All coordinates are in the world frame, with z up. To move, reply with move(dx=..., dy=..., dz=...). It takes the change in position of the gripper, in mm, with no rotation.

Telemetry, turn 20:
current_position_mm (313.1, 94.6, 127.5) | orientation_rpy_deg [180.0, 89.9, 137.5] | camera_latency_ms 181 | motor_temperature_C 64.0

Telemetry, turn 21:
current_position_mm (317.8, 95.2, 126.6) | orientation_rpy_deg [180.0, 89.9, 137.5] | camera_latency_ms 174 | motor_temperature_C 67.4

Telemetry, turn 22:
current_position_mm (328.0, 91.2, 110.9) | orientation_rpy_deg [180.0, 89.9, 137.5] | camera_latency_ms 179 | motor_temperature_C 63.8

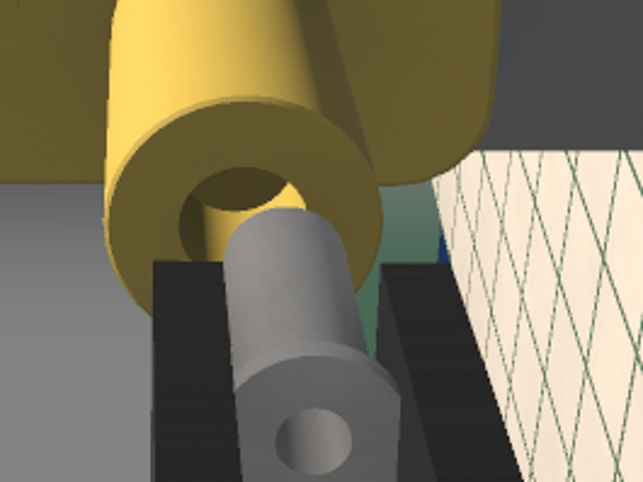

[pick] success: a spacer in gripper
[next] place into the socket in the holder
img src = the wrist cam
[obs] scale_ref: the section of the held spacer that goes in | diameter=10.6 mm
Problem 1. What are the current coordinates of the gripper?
(328.0, 91.2, 110.9)
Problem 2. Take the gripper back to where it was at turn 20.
move(dx=-14.9, dy=3.4, dz=16.6)
